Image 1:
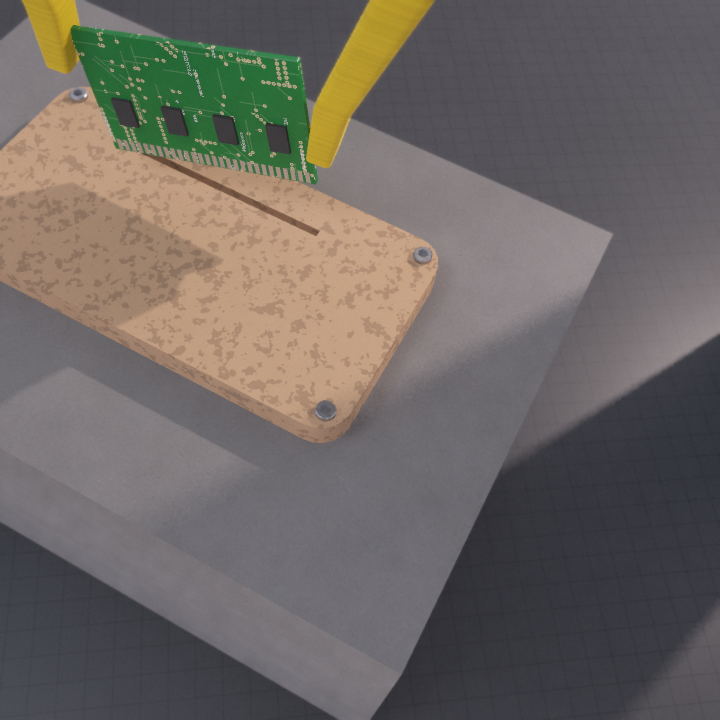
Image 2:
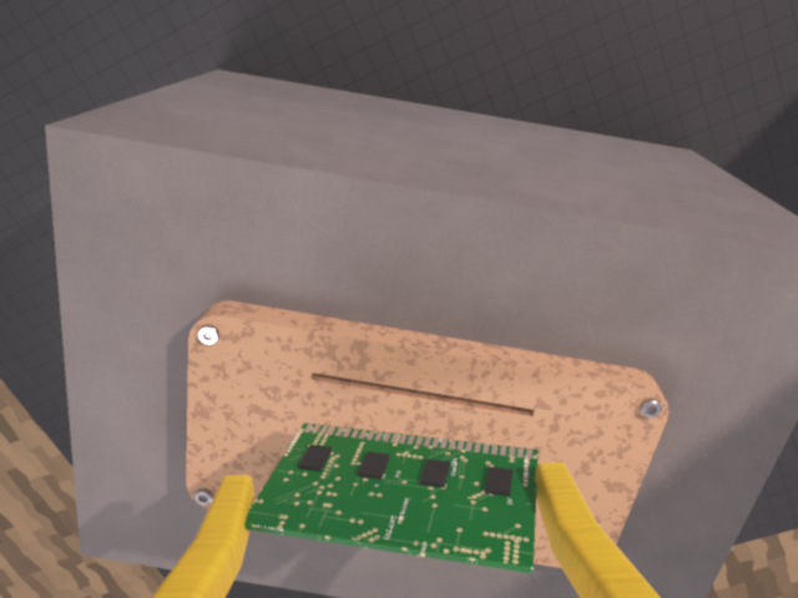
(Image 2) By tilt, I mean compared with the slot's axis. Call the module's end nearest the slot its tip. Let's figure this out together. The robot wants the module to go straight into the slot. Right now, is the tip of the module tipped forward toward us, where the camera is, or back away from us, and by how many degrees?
Back away from us, 2 degrees.
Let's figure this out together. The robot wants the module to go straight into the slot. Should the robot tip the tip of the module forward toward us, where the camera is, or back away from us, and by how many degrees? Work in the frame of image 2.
Forward toward us, 2 degrees.
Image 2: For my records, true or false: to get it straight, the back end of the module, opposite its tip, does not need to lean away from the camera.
False
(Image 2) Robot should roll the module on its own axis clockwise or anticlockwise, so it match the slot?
clockwise
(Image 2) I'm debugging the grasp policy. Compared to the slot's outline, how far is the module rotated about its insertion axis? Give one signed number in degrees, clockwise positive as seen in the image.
-10°
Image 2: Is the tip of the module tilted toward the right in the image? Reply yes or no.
yes
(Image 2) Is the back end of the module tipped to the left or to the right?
left
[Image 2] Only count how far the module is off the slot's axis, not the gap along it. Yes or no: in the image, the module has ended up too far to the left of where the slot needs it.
Yes
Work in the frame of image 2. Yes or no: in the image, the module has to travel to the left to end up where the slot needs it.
No
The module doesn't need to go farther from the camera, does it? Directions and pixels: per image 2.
No, it doesn't.
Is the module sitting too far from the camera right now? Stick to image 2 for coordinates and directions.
Yes
